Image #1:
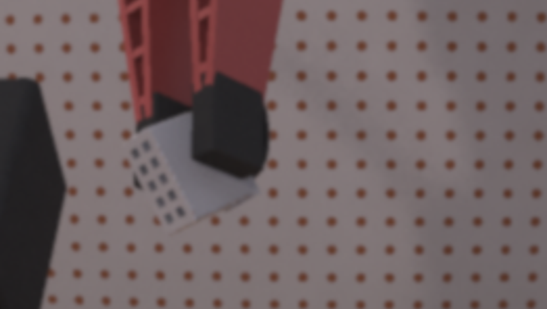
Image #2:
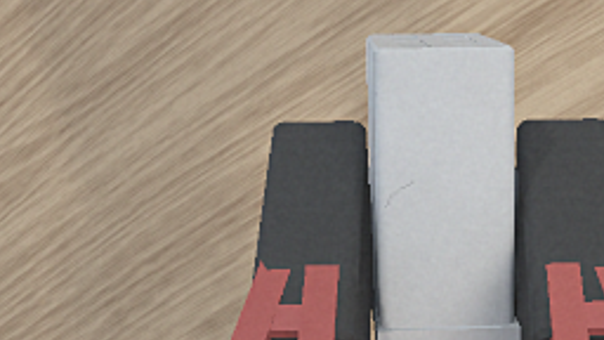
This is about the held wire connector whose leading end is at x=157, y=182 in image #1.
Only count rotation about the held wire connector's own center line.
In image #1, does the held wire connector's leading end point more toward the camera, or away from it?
toward
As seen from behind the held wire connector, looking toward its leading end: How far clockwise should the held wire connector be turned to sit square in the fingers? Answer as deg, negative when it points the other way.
-5
